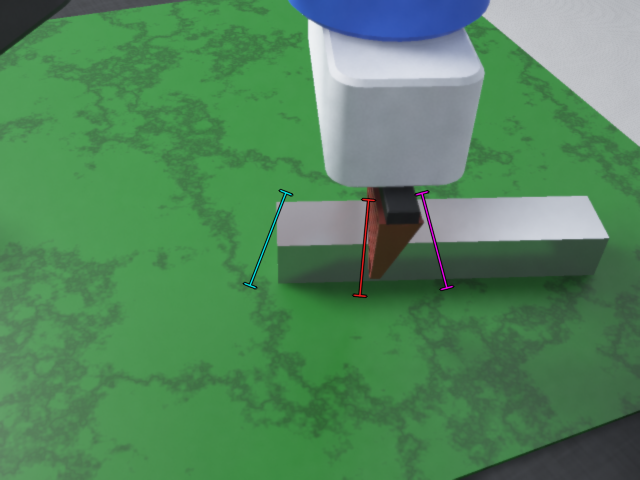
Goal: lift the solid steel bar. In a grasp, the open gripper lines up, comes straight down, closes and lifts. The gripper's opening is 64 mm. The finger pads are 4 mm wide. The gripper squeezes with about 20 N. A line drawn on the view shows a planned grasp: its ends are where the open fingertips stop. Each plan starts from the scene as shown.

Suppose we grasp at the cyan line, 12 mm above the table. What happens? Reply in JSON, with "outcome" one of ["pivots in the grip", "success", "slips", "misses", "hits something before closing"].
{"outcome": "slips"}

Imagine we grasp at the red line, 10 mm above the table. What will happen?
It swings in the fingers, since they grip too far from its center of mass.
